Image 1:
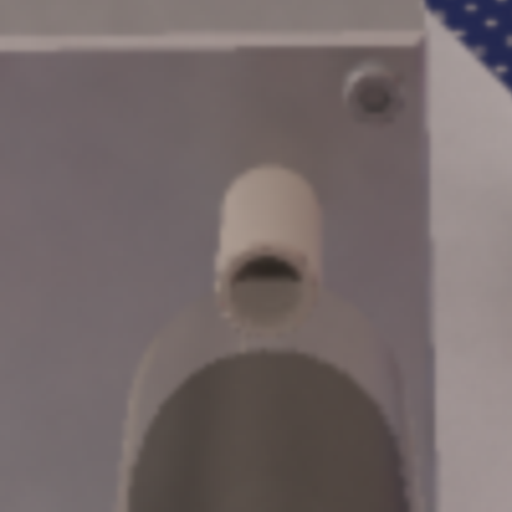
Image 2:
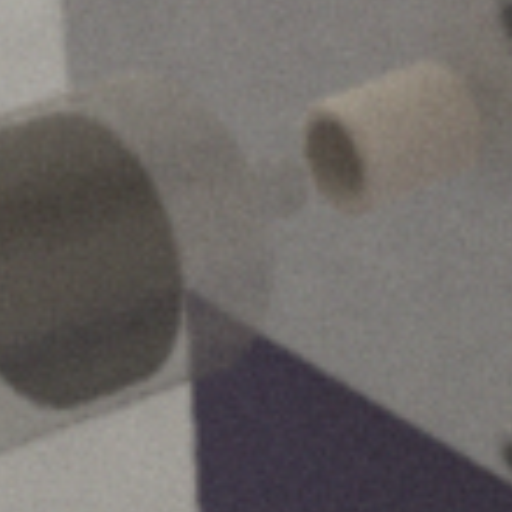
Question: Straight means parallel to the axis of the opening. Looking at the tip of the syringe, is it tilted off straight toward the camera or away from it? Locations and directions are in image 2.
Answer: Away

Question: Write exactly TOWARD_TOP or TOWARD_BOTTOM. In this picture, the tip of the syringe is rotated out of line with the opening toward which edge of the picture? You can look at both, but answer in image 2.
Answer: TOWARD_BOTTOM

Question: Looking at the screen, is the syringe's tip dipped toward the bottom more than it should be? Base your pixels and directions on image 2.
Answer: Yes

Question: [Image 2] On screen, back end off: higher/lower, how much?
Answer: Higher, 3°
